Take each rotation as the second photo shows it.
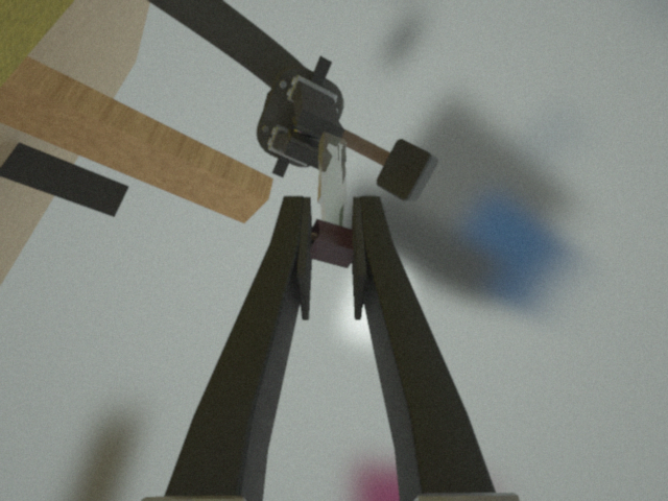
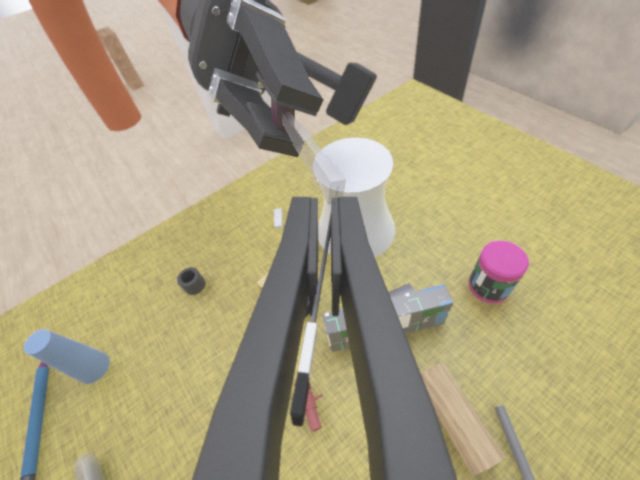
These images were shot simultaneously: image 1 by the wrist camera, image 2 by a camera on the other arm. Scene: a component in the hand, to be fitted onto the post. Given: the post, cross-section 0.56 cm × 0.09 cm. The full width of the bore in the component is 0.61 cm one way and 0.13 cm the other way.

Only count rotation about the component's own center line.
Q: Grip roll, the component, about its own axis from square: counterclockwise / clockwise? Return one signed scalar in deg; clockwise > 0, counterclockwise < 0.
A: -22
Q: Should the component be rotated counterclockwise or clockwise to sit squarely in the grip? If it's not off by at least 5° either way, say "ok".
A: Clockwise
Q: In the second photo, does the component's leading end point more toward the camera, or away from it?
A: Toward
